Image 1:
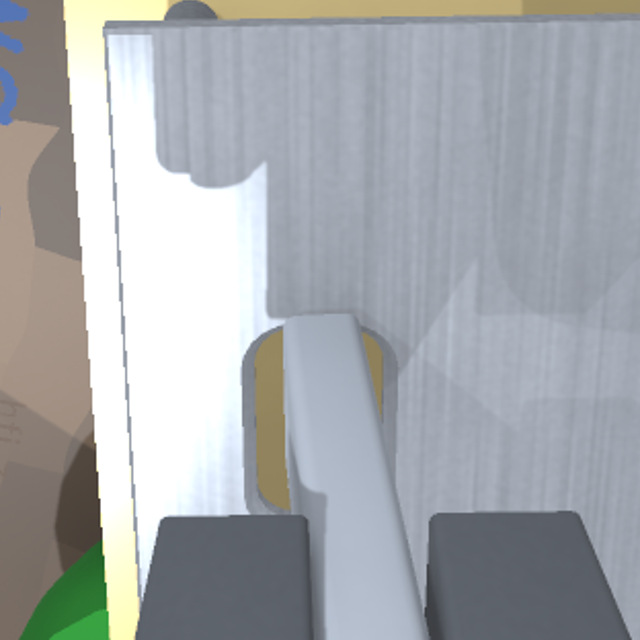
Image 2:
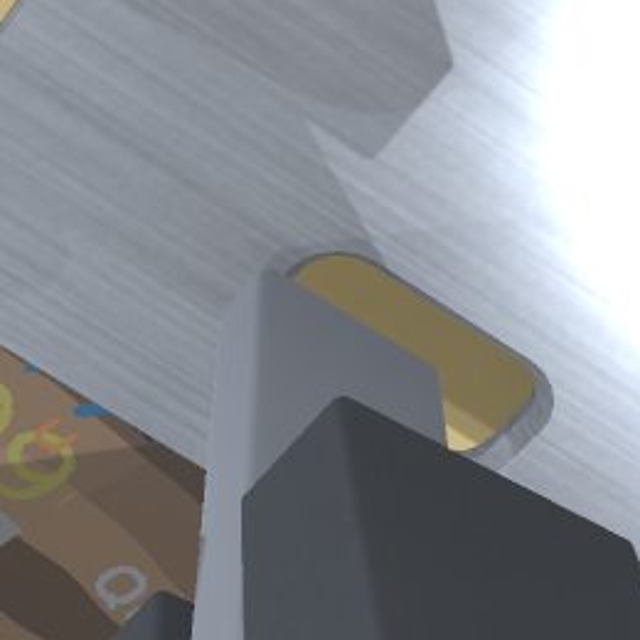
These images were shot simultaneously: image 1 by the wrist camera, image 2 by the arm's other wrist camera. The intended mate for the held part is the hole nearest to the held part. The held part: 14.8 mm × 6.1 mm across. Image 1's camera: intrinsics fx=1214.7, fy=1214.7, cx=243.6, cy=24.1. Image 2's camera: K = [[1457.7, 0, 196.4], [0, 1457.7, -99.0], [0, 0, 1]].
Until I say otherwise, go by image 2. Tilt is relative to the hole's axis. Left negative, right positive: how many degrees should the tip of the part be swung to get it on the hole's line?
2°
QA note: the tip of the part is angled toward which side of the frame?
Left
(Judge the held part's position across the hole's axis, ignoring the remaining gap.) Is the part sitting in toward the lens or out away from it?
in
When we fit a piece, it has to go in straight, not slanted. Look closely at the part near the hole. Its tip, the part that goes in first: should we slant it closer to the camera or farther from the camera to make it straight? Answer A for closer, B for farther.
A
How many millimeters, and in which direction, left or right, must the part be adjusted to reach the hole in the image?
5 mm, right
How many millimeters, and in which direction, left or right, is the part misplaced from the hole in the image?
5 mm, left
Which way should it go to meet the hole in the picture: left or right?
Right
